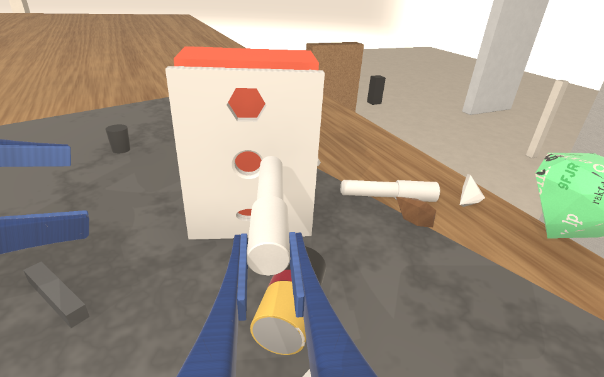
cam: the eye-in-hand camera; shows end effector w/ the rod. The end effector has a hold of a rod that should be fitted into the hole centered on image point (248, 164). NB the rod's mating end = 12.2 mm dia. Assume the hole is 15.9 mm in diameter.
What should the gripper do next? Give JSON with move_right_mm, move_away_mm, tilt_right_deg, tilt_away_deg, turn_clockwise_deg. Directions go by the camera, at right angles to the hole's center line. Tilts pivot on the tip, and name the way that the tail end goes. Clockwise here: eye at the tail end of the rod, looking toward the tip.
{"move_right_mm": -12.8, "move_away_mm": 6.1, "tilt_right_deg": 3, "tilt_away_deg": 0, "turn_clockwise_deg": 0}

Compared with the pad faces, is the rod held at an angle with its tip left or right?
Right

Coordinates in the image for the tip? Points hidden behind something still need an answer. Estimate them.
x=271, y=164

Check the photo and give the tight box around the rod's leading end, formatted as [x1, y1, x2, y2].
[263, 157, 279, 171]

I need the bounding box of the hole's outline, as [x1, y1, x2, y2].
[234, 152, 262, 176]

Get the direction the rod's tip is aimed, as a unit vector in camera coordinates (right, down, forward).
[-0.06, -0.51, 0.86]

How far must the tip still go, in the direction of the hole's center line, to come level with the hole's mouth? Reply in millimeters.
11.8 mm

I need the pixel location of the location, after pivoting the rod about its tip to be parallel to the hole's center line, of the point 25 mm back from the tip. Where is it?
x=273, y=188

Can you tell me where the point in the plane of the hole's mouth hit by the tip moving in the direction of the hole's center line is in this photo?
x=270, y=155
